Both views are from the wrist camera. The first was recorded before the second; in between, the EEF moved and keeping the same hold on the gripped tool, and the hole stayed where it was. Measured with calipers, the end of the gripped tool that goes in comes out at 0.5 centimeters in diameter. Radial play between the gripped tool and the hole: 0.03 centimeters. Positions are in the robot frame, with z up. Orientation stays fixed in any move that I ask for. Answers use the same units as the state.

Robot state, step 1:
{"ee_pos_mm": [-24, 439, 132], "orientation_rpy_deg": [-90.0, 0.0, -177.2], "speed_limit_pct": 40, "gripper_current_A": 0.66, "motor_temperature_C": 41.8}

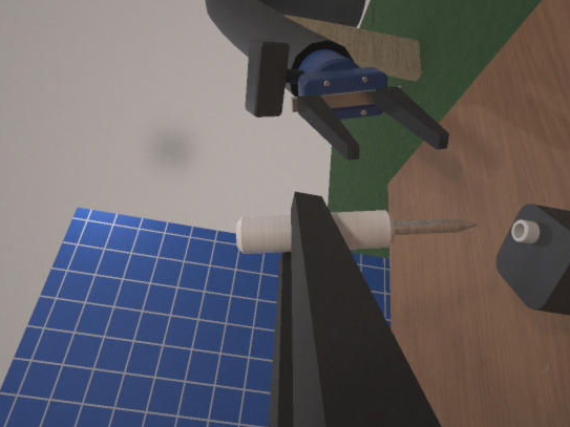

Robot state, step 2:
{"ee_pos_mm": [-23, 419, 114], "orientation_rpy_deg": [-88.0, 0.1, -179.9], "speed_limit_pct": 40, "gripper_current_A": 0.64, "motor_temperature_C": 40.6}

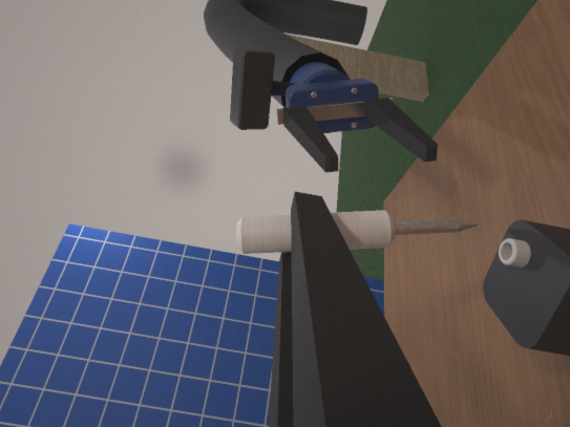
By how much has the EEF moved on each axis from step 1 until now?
[1, -20, -18]
